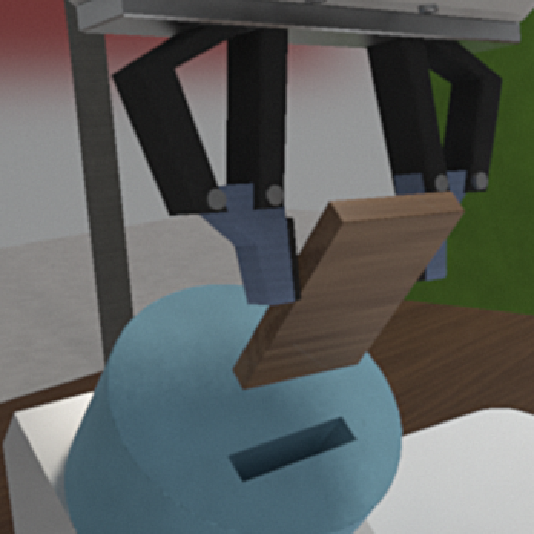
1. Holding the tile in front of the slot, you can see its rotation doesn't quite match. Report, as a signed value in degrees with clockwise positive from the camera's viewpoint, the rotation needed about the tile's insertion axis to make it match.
-4 degrees
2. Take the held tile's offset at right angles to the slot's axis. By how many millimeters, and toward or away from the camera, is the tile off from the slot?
9.1 mm away from the camera.
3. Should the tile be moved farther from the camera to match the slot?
No
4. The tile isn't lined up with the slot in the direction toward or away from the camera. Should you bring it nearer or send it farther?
Nearer
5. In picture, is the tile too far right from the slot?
No
